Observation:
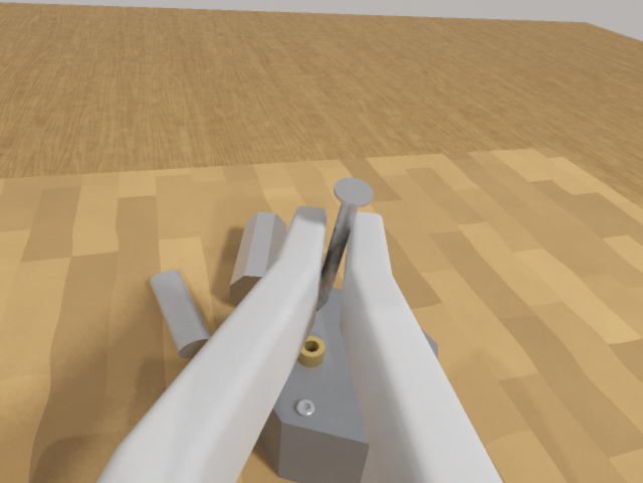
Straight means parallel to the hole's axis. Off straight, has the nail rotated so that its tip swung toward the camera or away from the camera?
Away from the camera
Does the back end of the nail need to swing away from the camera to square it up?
Yes
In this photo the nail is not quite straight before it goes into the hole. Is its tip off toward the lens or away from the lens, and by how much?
Away from the lens, 11°
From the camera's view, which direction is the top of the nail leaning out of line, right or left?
Right
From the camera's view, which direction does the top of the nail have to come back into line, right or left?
Left
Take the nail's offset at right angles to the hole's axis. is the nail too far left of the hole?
no
